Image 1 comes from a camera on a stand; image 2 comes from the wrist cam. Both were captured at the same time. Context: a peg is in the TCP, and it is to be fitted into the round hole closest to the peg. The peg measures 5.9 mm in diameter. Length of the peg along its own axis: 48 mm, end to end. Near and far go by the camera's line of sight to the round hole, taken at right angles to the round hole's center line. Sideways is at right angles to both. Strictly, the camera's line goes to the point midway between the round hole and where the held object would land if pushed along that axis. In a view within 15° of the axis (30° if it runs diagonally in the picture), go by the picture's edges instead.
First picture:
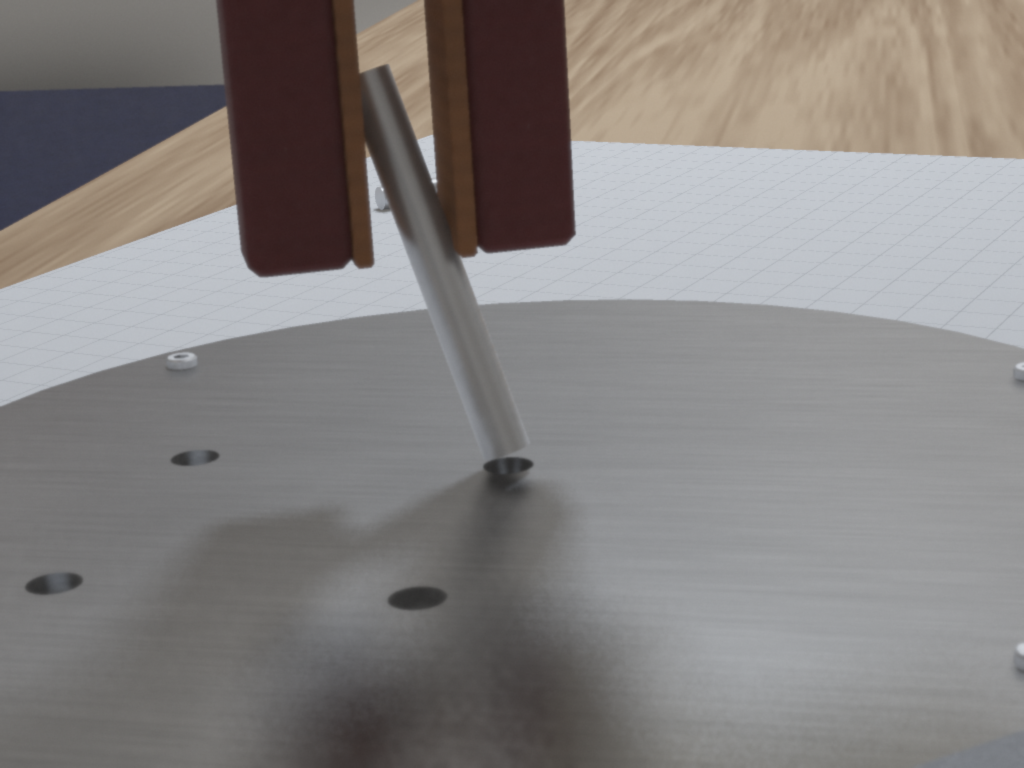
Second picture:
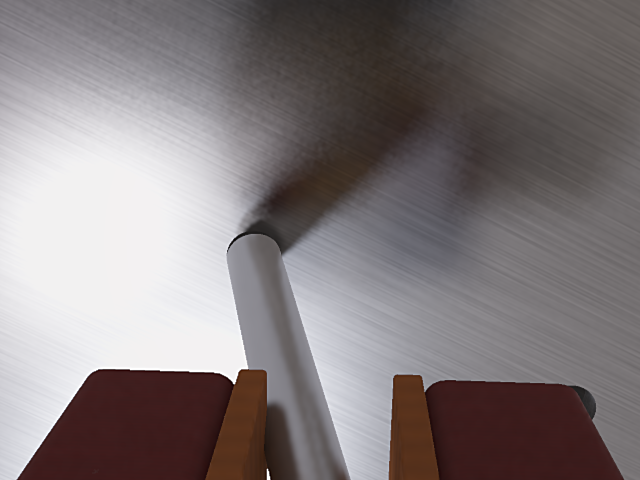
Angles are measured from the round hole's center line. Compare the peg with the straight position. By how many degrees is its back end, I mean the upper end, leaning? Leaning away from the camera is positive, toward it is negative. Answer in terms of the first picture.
+11°
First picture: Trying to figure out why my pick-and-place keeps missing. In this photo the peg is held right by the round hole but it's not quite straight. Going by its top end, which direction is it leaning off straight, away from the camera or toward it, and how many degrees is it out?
Away from the camera, 11°
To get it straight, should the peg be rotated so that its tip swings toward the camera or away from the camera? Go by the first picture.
Away from the camera
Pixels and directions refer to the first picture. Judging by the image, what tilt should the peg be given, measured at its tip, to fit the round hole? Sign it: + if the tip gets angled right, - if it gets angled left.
-17°
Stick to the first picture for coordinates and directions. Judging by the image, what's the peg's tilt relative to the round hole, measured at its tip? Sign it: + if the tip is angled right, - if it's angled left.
17°
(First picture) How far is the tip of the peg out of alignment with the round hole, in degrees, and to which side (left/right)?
17 degrees, right
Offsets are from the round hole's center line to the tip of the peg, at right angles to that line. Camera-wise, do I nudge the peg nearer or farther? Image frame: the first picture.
farther
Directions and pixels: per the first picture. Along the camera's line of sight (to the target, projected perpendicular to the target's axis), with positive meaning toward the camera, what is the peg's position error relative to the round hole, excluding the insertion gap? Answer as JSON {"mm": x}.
{"mm": 0.8}
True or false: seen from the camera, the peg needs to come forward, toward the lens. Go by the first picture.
False
